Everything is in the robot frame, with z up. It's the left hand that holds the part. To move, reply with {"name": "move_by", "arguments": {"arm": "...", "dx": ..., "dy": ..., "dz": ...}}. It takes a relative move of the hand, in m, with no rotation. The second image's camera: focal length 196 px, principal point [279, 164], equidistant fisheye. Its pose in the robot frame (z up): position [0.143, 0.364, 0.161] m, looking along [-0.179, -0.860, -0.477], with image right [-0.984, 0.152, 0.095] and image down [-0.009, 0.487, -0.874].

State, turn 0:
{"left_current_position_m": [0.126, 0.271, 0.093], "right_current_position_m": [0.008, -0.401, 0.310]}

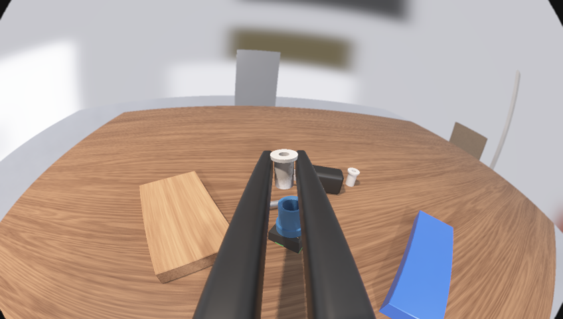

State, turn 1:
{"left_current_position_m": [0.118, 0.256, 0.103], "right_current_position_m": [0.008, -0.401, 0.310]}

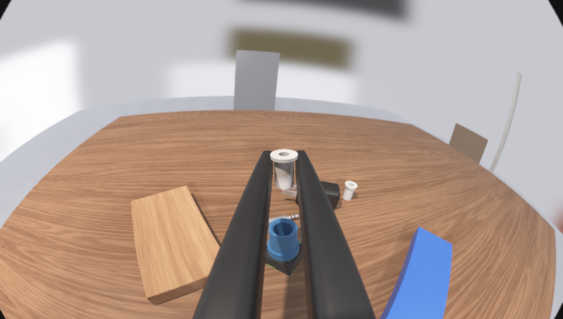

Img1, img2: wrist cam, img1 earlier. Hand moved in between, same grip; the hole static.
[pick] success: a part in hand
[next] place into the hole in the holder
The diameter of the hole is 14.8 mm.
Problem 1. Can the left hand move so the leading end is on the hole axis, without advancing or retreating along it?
{"name": "move_by", "arguments": {"arm": "left", "dx": 0.001, "dy": -0.001, "dz": 0.000}}
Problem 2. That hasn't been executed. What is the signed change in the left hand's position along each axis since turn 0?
[-0.008, -0.015, 0.010]
